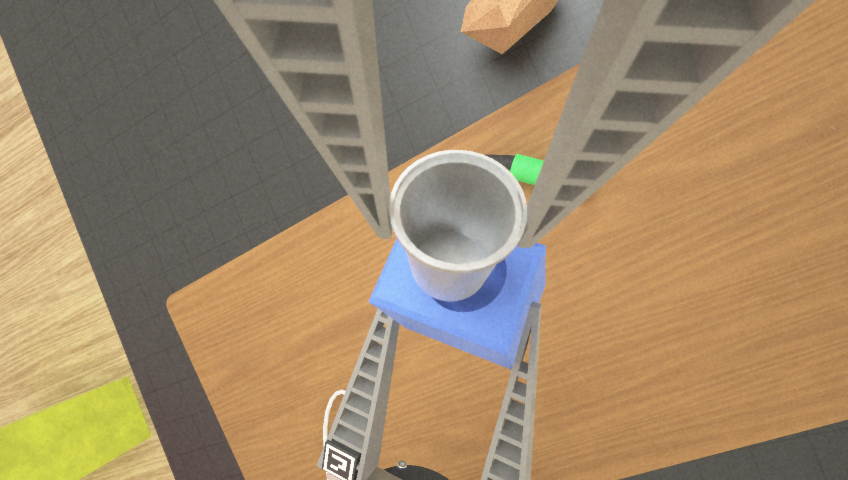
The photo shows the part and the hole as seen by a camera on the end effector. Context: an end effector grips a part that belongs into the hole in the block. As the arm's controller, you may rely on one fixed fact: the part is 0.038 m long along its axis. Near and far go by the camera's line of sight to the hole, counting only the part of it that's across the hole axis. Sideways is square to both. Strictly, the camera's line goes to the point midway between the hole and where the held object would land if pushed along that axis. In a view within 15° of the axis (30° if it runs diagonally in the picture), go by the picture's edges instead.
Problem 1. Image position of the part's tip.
[449, 264]
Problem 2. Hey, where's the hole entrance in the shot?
[464, 271]
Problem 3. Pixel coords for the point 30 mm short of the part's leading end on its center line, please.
[456, 220]
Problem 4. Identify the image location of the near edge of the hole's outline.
[484, 306]
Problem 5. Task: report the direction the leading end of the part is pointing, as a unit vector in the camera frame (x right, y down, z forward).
[-0.01, 0.43, 0.90]
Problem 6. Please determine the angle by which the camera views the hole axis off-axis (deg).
20 degrees
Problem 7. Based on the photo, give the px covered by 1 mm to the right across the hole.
3.0
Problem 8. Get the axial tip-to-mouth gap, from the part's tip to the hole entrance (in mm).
8.3 mm
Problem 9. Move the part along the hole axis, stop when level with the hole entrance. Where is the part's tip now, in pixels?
[454, 272]
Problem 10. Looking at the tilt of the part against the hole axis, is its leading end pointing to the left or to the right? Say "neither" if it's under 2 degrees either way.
Left
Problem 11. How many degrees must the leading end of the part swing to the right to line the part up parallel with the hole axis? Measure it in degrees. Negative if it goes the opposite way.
+14
